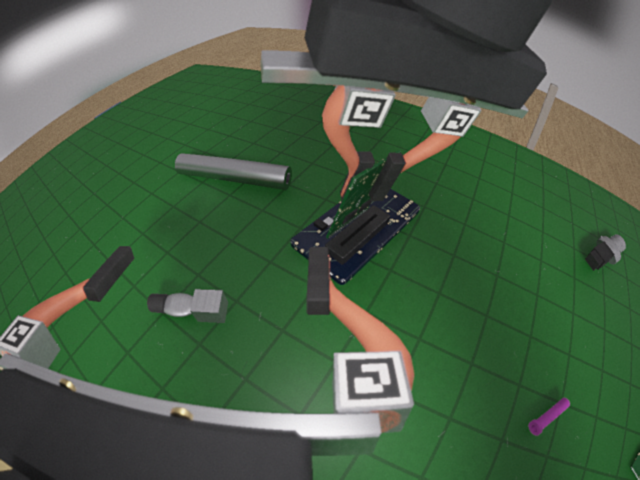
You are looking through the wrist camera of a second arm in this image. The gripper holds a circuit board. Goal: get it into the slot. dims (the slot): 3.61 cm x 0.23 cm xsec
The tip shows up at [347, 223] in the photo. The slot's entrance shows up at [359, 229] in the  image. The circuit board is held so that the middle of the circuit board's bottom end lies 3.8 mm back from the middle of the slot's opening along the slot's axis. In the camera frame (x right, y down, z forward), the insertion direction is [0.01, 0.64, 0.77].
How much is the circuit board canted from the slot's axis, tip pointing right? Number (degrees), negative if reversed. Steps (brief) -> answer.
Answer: Tip at [347, 223]
50 mm back along its center line: [374, 172]
If it were straight, that would be at [352, 156]
The difference has a component of 22.8 px right
At about 1.99 px/mm, that's 22.8 / 1.99 = 11.5 mm
Its tail end leans asin(11.5 / 50) = 13° that way, so its tip points left
So: -13
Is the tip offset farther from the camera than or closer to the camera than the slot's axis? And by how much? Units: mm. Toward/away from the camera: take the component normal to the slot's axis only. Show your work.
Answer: Tip at [347, 223], slot at [359, 229]
Gap along the axis ≈ 3.8 mm
Pushed straight in, it lands at [346, 227]
Its miss has a component of 0.1 px farther from the camera
Scale that way ≈ 1.17 px/mm
Offset = 0.1 / 1.17 = 0.1 mm
So: 0.1 mm farther
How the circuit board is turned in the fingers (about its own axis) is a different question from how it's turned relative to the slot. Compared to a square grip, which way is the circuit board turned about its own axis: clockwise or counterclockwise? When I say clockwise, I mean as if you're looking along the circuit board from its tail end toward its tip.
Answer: counterclockwise
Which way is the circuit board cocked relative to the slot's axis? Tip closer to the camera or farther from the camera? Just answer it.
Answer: farther
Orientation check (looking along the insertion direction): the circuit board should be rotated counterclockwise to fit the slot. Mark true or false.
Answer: True
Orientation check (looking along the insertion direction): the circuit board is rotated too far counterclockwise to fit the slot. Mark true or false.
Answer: False
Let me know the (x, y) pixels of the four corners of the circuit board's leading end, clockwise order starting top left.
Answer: [325, 237], [364, 209], [366, 210], [327, 239]
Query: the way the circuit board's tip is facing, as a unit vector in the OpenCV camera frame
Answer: [-0.19, 0.46, 0.87]
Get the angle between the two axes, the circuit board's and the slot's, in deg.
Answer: 17
